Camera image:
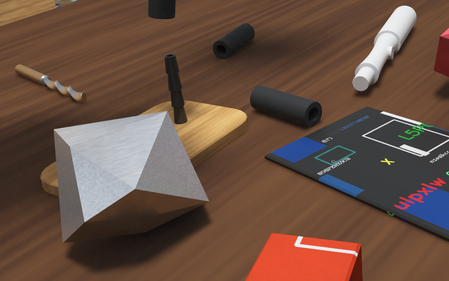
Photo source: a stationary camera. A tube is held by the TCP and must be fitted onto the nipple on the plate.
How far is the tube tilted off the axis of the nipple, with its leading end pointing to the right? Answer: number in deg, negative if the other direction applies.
-11

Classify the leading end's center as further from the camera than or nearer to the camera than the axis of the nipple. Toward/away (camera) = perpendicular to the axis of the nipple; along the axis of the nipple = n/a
further

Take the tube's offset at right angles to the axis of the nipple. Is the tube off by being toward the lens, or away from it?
Away from the lens, 5.3 mm.

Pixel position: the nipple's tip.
(169, 55)

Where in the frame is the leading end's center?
(161, 16)

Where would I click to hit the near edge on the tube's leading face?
(162, 19)

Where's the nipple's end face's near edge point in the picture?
(170, 57)

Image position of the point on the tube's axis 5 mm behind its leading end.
(161, 3)

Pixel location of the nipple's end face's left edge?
(164, 56)

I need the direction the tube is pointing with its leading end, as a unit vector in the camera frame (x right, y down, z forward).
[-0.06, 0.93, 0.36]

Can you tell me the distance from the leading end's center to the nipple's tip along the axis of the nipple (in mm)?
14.2

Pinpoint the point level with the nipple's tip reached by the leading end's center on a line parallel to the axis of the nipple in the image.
(167, 52)
